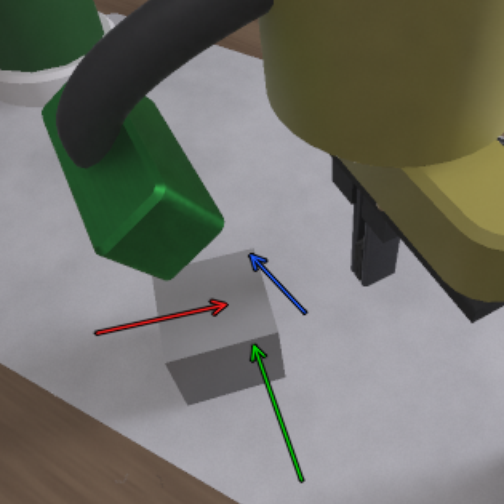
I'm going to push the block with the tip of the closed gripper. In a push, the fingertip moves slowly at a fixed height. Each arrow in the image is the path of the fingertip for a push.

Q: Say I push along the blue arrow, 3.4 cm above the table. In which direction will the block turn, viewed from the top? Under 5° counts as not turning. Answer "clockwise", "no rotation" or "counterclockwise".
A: counterclockwise
